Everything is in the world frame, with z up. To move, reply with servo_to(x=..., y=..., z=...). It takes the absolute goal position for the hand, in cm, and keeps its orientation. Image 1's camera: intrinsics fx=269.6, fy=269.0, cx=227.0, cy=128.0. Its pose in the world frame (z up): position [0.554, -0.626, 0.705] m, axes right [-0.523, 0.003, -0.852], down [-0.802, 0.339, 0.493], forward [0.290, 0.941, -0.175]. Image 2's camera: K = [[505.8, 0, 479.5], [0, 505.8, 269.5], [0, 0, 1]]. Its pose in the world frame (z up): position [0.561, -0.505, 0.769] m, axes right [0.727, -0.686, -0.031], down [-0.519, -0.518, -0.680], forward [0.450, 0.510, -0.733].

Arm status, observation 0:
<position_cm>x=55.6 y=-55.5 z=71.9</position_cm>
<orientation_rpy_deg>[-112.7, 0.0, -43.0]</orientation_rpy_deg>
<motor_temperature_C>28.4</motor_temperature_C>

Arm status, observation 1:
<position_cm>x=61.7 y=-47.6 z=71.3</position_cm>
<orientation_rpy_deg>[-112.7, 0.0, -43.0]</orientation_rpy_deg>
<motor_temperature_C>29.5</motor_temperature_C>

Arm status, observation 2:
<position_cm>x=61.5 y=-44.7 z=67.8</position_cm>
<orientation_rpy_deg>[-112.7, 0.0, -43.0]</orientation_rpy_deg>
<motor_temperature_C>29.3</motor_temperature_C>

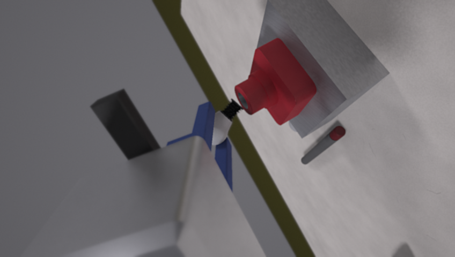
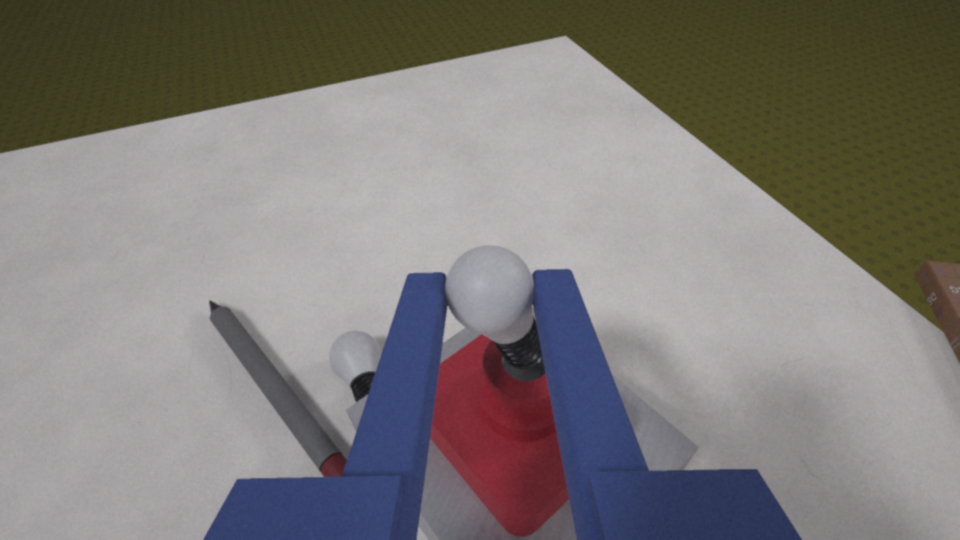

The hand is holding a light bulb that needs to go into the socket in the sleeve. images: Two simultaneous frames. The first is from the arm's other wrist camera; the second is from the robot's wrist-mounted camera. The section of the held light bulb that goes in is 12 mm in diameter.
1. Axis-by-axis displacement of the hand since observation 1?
x=-0.2 y=2.9 z=-3.5
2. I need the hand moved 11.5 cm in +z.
servo_to(x=61.5, y=-44.7, z=79.3)
